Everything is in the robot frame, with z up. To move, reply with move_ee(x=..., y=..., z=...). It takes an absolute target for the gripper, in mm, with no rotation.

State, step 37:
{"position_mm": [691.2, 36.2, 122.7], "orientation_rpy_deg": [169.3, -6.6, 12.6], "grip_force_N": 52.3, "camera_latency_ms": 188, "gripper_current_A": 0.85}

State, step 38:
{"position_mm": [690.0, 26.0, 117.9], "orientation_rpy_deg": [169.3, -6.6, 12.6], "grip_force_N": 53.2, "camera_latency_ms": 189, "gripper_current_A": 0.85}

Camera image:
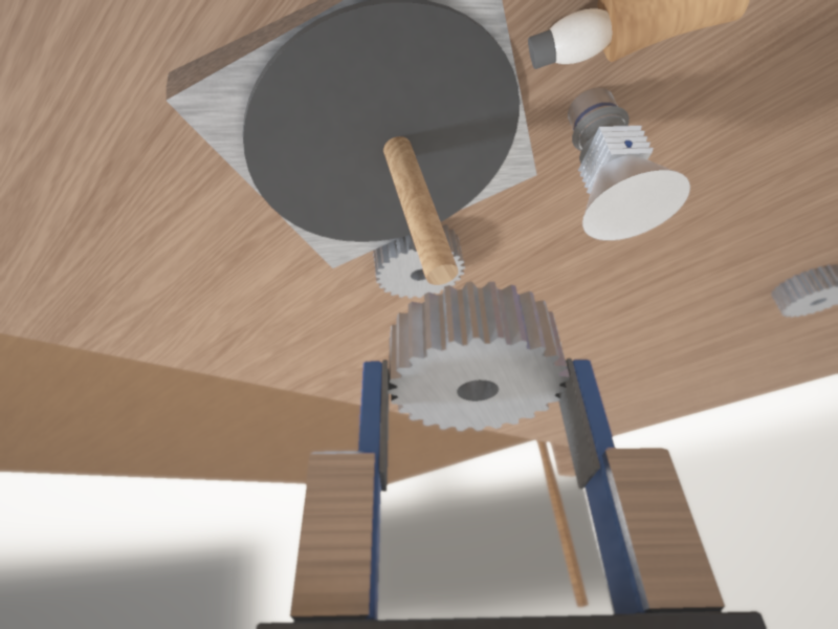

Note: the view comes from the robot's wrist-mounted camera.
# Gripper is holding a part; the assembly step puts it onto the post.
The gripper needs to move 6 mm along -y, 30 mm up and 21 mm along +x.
move_ee(x=711.0, y=20.0, z=147.9)
